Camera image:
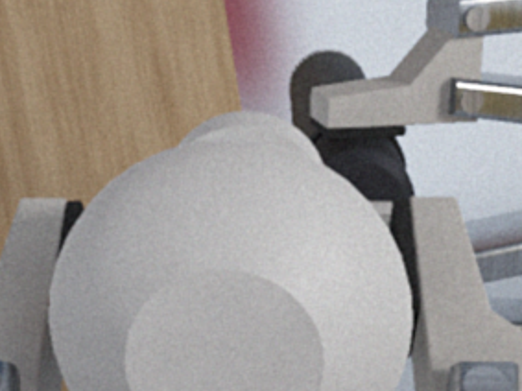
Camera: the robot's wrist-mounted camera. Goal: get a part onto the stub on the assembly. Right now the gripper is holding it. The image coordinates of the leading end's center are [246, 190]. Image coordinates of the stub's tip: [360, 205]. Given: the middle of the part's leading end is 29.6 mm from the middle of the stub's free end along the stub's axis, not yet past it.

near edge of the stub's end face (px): [356, 162]
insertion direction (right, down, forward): [0.03, -0.27, 0.96]
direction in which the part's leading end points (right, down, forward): [0.04, -0.26, 0.96]
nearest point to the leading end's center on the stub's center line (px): [376, 263]
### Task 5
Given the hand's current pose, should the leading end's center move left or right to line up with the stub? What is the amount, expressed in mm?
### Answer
right, 18.0 mm
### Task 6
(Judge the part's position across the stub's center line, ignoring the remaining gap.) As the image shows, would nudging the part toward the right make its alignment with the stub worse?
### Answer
No
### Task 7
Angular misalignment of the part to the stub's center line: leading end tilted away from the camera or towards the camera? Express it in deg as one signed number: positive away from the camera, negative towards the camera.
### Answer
0
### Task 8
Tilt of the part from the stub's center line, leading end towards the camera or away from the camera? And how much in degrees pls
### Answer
0°
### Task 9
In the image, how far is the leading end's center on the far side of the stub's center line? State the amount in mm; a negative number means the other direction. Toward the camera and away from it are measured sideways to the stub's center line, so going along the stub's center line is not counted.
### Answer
-13.7
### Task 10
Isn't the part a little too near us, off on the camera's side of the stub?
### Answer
Yes
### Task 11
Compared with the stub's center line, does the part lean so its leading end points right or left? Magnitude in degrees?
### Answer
0°
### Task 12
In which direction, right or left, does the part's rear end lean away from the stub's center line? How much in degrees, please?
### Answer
0°
